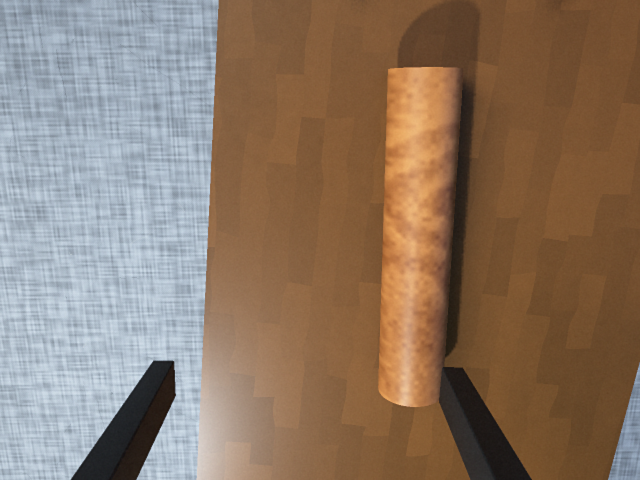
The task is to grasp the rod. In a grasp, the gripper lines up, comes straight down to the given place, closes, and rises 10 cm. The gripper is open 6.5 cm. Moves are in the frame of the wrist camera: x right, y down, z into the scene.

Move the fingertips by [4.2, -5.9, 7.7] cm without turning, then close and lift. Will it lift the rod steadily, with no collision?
No.

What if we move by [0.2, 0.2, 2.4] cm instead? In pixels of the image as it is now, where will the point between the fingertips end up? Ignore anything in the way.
[316, 368]

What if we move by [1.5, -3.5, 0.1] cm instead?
[368, 237]
